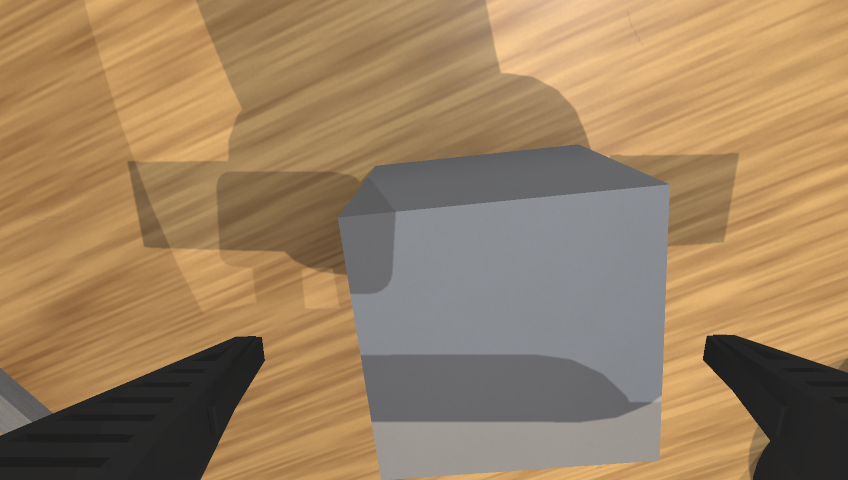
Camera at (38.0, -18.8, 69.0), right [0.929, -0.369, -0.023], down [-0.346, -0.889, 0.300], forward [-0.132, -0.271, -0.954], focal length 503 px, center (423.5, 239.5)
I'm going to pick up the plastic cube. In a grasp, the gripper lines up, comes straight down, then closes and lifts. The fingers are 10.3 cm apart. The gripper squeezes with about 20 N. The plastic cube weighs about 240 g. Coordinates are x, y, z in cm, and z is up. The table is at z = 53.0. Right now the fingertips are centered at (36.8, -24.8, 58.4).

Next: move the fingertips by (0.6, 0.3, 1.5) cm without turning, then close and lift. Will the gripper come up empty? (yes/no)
yes
